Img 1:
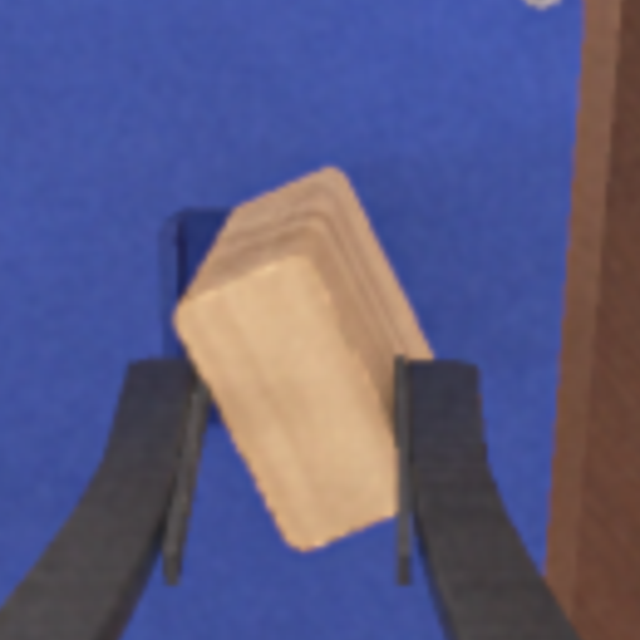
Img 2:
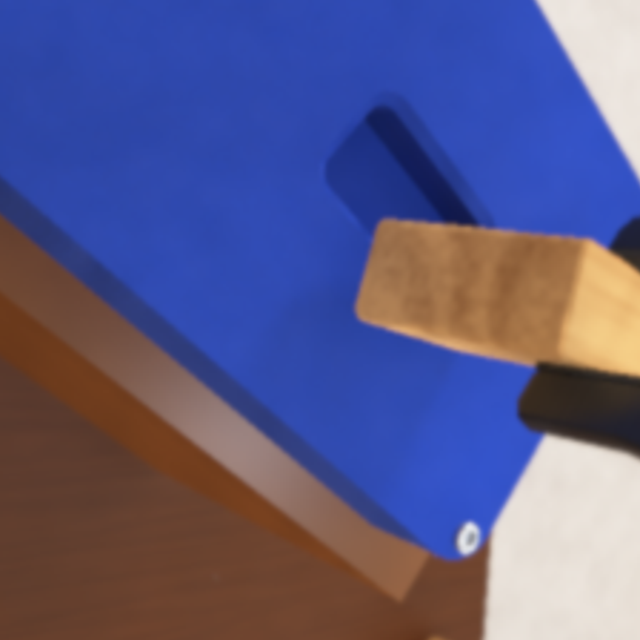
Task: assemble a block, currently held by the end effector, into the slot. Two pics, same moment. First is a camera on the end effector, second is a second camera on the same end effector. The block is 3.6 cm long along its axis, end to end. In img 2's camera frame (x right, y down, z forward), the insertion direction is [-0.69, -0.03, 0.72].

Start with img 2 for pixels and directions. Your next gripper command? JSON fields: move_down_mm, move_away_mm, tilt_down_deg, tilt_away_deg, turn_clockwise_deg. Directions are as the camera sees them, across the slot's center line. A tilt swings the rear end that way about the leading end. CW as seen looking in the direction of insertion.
{"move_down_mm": -14.0, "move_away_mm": 1.6, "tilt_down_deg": -5, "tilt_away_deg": -11, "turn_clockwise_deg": 27}
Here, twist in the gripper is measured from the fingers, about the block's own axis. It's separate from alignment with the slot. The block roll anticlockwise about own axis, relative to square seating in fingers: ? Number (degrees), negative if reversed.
26.2
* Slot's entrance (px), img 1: [247, 330]
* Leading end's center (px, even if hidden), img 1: [333, 291]
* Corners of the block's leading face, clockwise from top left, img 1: [231, 214], [336, 166], [434, 367], [330, 411]
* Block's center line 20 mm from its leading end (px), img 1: [316, 350]
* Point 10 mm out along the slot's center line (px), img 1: [241, 374]
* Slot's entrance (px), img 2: [416, 205]
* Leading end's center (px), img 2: [424, 289]
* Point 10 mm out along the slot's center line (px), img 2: [455, 203]
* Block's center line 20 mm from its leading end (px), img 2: [525, 305]
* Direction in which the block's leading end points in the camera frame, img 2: [-0.82, -0.11, 0.56]
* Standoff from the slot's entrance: 4.0 mm
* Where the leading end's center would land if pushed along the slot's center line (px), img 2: [409, 288]
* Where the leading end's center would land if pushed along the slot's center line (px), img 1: [334, 274]
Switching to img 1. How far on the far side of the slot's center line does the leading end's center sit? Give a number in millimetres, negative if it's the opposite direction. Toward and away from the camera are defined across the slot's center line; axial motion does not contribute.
-9.5
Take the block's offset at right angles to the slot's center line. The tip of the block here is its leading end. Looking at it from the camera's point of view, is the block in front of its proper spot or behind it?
front
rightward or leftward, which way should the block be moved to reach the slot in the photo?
leftward
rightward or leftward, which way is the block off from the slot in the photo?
rightward
